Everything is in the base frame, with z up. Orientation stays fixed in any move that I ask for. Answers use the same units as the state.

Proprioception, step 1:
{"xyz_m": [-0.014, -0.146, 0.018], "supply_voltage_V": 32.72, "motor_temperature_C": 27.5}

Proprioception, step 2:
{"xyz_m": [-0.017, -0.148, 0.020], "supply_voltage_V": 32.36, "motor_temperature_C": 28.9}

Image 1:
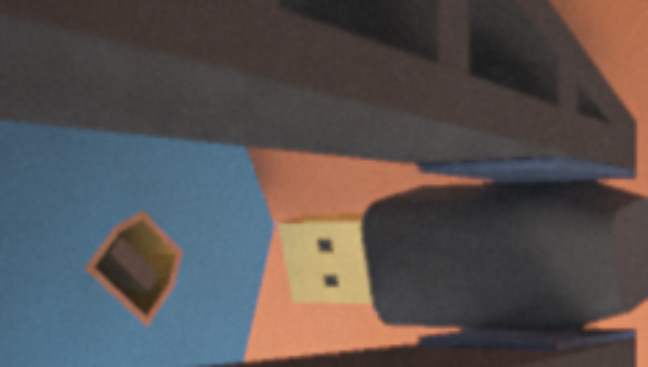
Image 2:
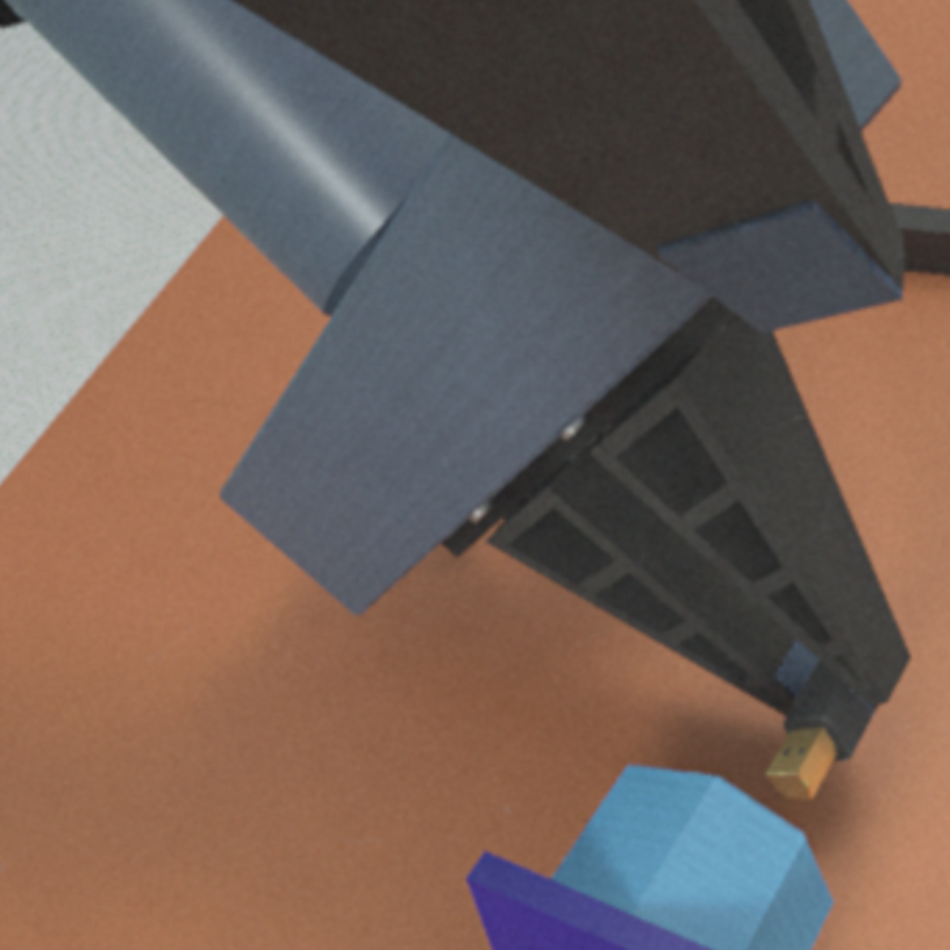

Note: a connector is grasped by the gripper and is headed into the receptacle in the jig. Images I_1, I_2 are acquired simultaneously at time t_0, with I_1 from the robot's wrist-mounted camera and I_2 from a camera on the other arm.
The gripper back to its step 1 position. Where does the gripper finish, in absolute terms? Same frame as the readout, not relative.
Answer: [-0.014, -0.146, 0.018]
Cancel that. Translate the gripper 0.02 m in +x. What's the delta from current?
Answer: [0.020, 0.000, 0.000]
